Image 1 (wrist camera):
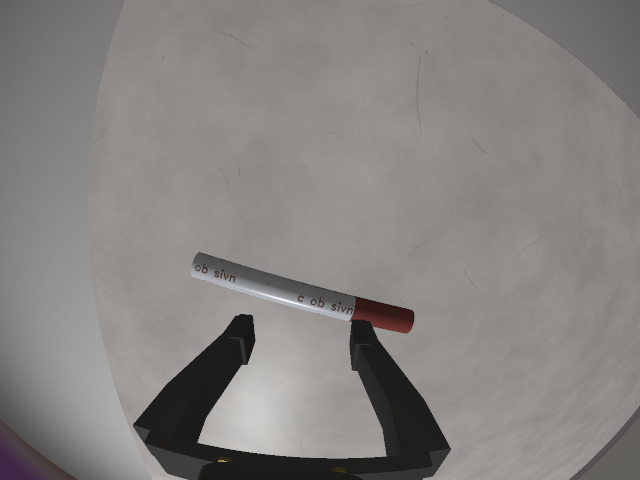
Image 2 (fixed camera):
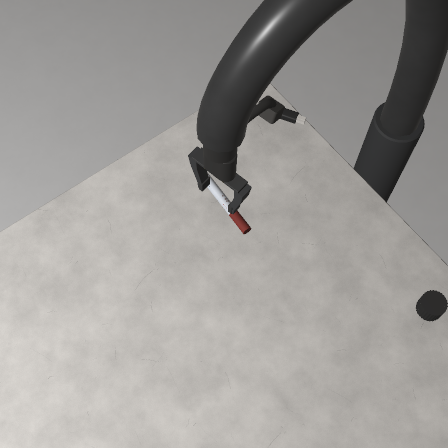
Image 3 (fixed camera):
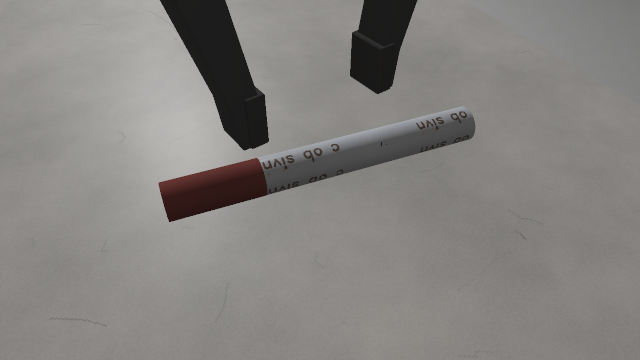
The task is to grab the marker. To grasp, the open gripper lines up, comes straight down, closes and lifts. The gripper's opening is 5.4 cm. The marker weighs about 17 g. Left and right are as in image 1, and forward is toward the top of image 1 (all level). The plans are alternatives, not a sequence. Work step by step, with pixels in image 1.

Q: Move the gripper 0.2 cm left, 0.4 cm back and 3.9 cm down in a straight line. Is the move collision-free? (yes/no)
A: Path of the gripper's tip: (301, 331) to (303, 302)
Height above the table: 3.0 cm to -0.9 cm
After 1.5 cm, a finger hits the marker at (352, 315).
Answer: no

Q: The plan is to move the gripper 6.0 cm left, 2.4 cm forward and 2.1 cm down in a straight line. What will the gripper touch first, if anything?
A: Path of the gripper's tip: (301, 331) to (207, 273)
Height above the table: 3.0 cm to 0.8 cm
After 4.4 cm, a finger hits the marker at (282, 297).
Answer: The marker
